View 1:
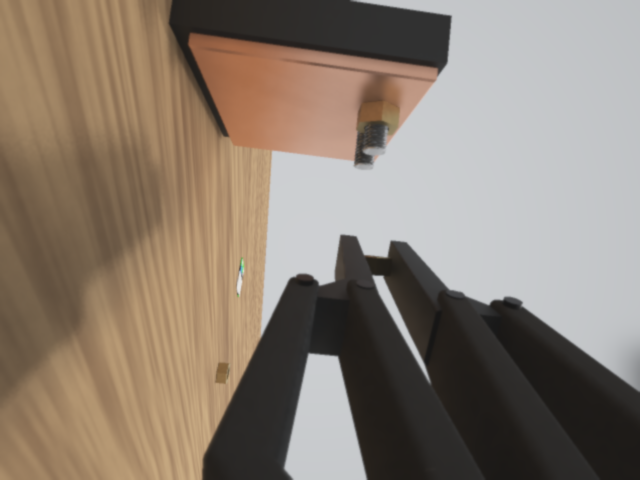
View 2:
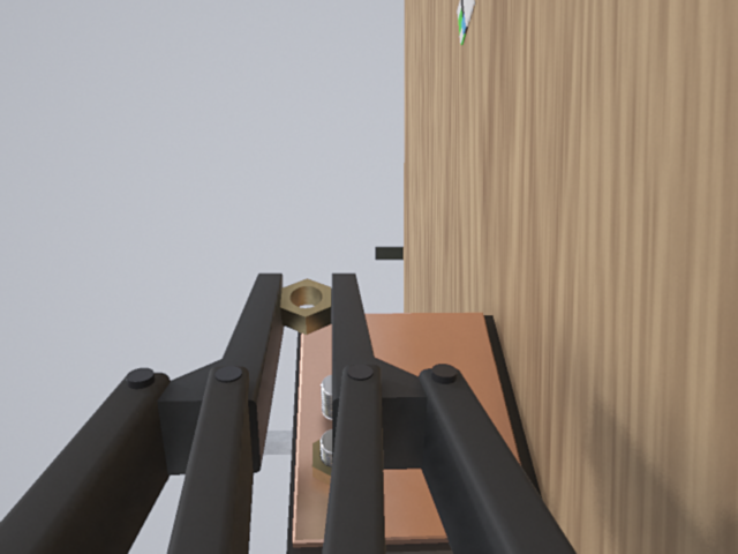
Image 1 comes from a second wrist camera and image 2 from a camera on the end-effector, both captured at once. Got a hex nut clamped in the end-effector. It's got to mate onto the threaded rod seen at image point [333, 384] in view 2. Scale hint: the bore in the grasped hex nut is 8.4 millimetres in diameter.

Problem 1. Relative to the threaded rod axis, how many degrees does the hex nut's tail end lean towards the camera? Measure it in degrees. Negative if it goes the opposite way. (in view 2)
-5
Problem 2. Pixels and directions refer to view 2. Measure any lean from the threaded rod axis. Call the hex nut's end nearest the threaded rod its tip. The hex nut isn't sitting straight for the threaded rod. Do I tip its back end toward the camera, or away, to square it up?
Toward
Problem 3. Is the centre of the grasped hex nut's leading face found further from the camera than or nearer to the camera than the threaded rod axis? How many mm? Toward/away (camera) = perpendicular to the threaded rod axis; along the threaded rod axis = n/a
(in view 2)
0.6 mm nearer
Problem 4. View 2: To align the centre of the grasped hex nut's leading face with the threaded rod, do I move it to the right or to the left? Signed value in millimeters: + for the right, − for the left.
7.0
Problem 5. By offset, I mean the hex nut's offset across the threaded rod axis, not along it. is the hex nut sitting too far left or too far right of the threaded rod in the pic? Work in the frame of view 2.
too far left
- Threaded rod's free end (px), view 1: (363, 167)
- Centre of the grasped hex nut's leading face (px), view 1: (373, 255)
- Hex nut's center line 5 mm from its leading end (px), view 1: (371, 269)
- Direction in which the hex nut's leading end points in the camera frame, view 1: [0.10, -0.99, -0.02]
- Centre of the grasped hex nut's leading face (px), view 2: (307, 315)
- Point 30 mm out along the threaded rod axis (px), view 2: (333, 321)
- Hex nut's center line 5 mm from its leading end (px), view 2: (306, 301)
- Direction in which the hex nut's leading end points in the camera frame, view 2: [-0.02, 0.76, 0.65]
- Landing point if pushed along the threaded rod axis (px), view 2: (311, 386)
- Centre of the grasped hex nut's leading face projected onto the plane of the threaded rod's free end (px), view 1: (381, 169)
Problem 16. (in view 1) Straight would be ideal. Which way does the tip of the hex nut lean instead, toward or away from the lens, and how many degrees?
Toward the lens, 5°
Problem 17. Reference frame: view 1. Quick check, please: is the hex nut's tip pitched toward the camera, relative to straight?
Yes
